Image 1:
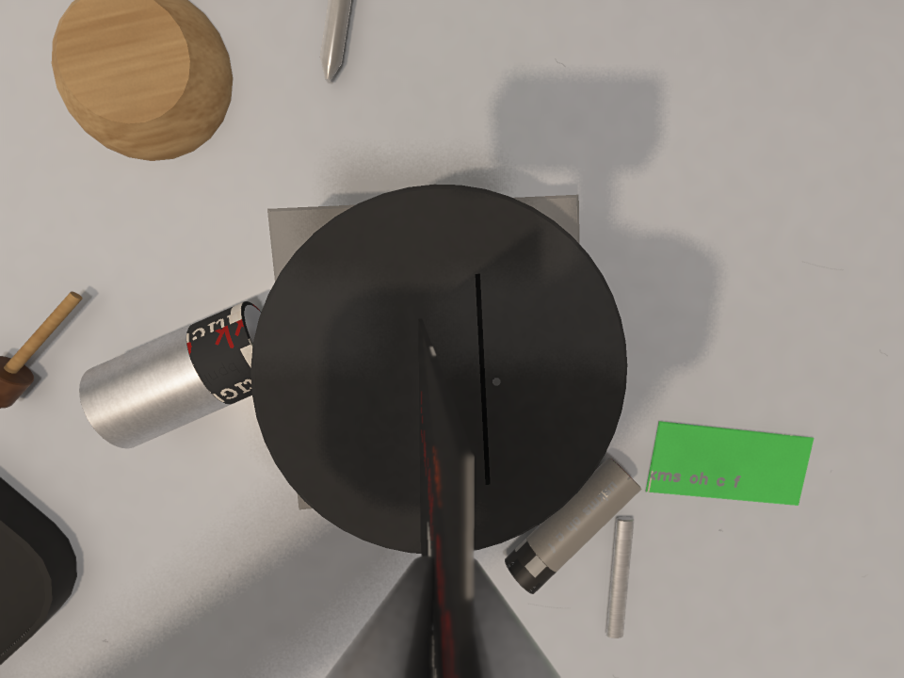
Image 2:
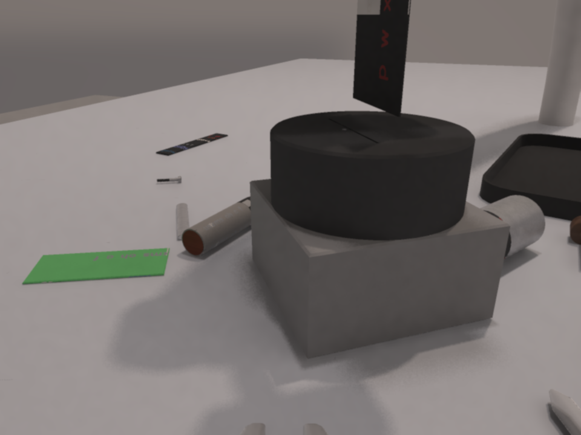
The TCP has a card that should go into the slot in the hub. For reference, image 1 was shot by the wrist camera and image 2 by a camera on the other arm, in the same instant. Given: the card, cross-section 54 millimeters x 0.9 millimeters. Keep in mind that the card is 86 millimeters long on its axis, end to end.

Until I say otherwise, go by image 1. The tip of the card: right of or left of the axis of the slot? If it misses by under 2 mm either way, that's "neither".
left

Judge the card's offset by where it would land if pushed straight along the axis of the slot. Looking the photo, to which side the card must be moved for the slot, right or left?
Right

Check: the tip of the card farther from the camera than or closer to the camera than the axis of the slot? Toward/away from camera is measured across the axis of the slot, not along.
farther

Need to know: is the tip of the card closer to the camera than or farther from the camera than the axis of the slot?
farther

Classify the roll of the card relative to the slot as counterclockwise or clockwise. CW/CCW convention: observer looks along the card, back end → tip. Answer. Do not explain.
clockwise

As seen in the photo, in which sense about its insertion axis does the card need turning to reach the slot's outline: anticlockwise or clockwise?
anticlockwise

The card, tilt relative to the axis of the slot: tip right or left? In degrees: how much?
0°

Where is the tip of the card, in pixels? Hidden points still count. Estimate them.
(421, 433)

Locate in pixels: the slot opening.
(482, 382)

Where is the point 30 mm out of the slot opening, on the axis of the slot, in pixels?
(506, 416)

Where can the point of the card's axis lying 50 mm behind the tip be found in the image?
(434, 548)

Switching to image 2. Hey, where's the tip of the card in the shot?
(374, 106)

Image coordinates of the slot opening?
(350, 129)

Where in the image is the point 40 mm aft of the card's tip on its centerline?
(380, 19)

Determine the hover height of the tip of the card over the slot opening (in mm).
8 mm

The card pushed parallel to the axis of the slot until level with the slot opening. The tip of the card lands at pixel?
(373, 123)

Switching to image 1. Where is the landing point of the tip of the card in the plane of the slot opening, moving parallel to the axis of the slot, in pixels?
(420, 422)
